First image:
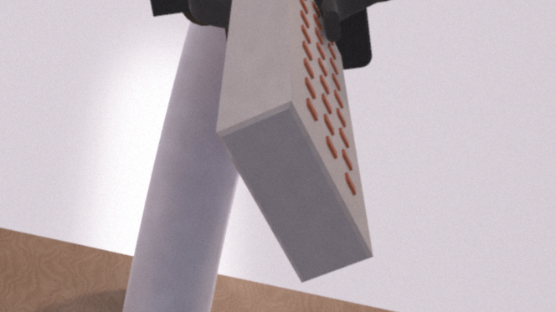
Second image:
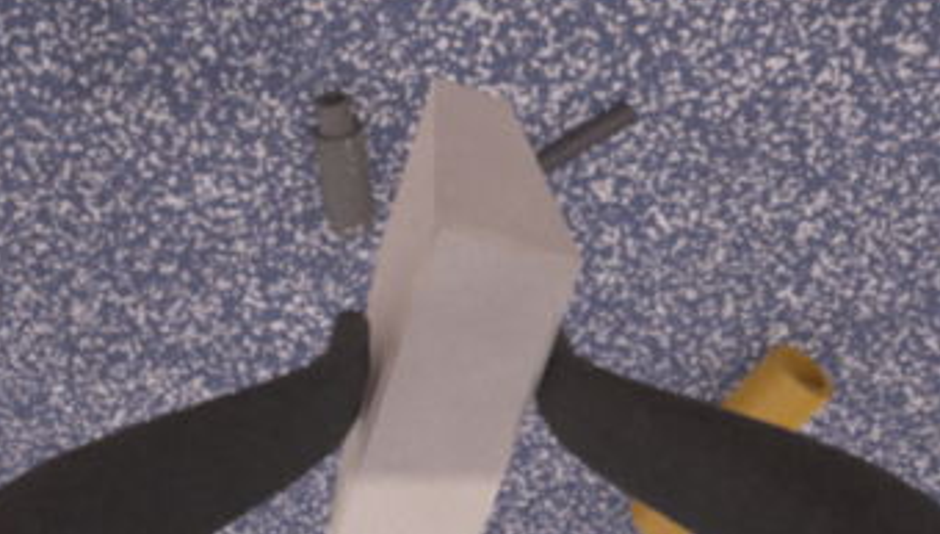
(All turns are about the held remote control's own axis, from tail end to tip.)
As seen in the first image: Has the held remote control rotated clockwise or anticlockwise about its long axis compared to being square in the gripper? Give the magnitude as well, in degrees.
18° anticlockwise
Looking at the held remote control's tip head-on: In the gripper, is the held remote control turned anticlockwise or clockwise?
anticlockwise
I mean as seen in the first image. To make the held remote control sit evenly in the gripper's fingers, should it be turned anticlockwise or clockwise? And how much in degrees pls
18° clockwise
